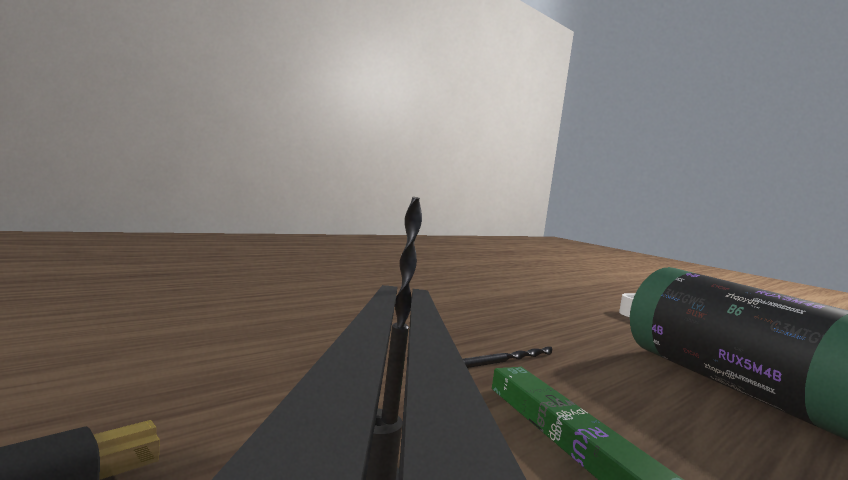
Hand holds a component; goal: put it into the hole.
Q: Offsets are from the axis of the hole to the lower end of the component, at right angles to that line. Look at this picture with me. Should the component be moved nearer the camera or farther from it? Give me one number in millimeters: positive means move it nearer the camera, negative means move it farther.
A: -1.6 mm
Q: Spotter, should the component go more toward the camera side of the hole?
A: No
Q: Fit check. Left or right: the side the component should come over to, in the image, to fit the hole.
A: Left
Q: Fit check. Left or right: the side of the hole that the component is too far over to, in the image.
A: Right
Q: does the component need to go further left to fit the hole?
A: yes
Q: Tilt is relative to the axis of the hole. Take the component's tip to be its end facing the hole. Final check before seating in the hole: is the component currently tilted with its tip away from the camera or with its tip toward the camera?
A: It is tilted with its tip 3° away from the camera.
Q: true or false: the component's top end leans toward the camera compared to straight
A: true
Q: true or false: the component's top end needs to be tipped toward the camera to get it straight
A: false
